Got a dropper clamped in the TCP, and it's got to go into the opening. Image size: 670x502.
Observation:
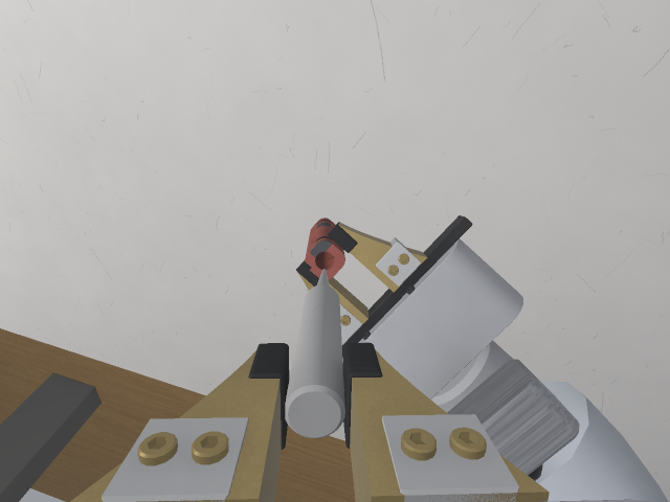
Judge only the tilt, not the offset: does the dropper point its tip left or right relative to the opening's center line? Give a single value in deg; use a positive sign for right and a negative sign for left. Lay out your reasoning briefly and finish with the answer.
Tip at (324, 270)
50 mm back along its center line: (321, 308)
If it were straight, that would be at (324, 308)
The difference has a component of 2.6 px left
At about 2.68 px/mm, that's 2.6 / 2.68 = 1.0 mm
Its back end leans asin(1.0 / 50) = 1° that way, so its tip points right
Final answer: 1

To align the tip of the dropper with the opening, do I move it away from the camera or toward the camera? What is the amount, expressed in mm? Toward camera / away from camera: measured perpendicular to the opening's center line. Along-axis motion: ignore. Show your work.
Tip at (324, 270), opening at (324, 260)
Gap along the axis ≈ 3.4 mm
Pushed straight in, it lands at (324, 268)
Its miss has a component of 7.6 px away from the camera
Scale that way ≈ 1.91 px/mm
Offset = 7.6 / 1.91 = 4.0 mm
Final answer: toward, 4.0 mm

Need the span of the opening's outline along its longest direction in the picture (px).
19 px

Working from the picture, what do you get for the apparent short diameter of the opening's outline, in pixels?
19 px

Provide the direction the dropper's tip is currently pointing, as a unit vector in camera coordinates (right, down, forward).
[-0.01, -0.24, 0.97]

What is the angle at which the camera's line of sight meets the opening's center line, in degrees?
15°
